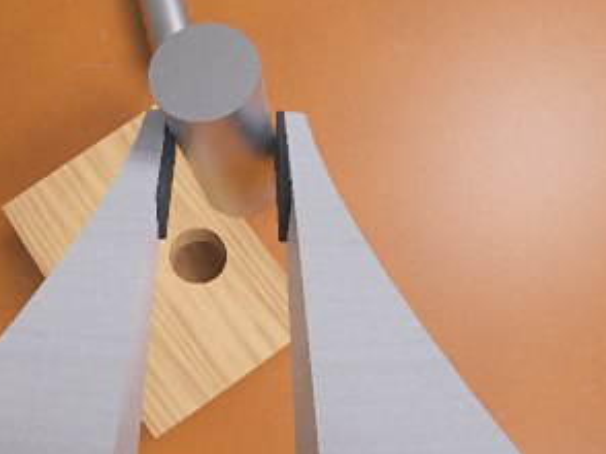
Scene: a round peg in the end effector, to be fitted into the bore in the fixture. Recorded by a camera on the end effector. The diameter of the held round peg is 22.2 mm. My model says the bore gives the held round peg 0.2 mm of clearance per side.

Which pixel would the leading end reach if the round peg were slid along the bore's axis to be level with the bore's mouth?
(234, 245)

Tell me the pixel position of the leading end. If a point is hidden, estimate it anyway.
(241, 179)

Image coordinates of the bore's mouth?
(198, 255)

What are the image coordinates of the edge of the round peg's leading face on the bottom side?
(241, 218)

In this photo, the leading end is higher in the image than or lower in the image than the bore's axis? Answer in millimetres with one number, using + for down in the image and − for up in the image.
-4.1

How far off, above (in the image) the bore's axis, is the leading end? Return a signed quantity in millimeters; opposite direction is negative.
4.1

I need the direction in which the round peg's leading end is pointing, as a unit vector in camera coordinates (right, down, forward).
[0.14, 0.43, 0.89]

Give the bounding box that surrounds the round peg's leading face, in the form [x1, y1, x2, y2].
[201, 141, 282, 218]

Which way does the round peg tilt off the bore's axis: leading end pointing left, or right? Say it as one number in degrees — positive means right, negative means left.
9

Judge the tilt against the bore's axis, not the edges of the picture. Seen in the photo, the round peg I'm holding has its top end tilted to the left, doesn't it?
Yes

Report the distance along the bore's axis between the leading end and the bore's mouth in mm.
Can't tell exactly when looking along the axis: roughly 80 to 109 mm. A look from the side would help.

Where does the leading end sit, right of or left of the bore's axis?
right

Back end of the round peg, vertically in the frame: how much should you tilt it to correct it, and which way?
4°, down

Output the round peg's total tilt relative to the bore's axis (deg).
10
